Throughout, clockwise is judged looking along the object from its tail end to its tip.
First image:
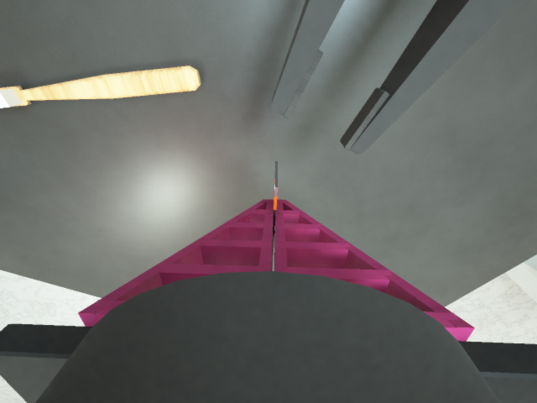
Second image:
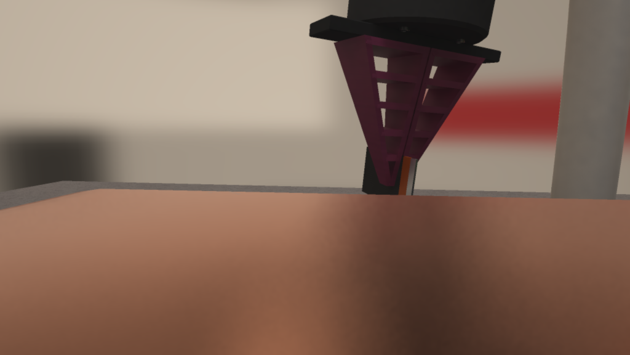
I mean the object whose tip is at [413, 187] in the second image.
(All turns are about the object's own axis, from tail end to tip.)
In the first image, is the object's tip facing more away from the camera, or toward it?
Toward
